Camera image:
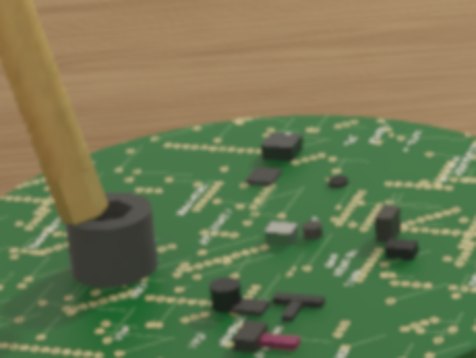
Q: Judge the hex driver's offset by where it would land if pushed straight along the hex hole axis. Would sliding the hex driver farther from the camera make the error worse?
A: No

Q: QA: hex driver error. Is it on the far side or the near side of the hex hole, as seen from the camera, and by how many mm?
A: Near side, 7.7 mm

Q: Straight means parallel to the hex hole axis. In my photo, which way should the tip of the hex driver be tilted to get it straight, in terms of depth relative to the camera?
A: Away from the camera

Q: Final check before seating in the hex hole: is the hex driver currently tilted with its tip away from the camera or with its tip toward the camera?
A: It is tilted with its tip 7° toward the camera.

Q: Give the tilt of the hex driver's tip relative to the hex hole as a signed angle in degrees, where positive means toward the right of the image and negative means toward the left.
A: +13°

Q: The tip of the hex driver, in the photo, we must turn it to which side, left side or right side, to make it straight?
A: left

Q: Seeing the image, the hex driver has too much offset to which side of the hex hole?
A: The left

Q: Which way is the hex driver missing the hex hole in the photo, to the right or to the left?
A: It's missing it to the left.

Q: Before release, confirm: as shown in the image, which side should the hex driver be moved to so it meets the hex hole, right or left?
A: Right
